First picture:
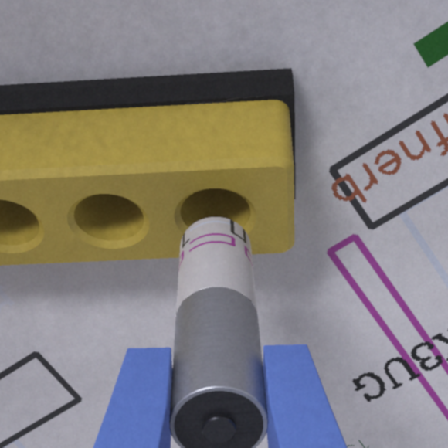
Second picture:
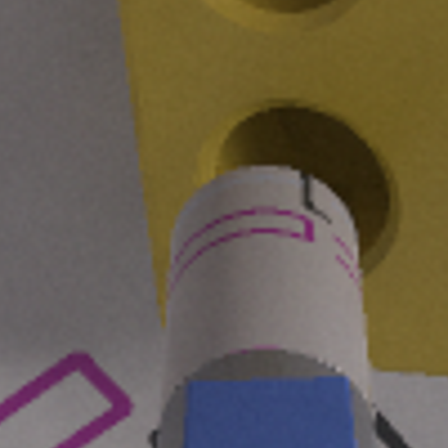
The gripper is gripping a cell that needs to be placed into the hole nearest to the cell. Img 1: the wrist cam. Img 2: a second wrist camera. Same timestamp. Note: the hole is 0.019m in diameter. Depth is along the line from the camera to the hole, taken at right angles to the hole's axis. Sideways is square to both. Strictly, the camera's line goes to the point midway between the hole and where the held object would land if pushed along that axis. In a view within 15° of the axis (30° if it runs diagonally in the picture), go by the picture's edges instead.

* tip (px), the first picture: (215, 247)
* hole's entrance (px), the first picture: (215, 217)
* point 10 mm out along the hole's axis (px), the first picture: (214, 245)
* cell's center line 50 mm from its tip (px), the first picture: (217, 372)
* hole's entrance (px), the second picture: (296, 196)
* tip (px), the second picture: (264, 245)
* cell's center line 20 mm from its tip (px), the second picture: (265, 358)
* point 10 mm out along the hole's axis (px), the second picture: (265, 241)
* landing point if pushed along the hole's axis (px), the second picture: (297, 198)
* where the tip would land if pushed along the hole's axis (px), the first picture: (215, 217)
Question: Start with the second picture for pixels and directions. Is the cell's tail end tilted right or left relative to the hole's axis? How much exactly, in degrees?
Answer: right, 17 degrees
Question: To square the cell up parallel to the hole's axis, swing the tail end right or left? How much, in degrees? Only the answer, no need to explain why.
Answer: left, 17 degrees
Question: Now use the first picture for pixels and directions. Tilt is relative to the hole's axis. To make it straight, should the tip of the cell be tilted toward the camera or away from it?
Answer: The tip should be tilted 19° toward the camera.
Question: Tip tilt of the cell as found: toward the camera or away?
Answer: As found, the tip is tilted 19° away from the camera.
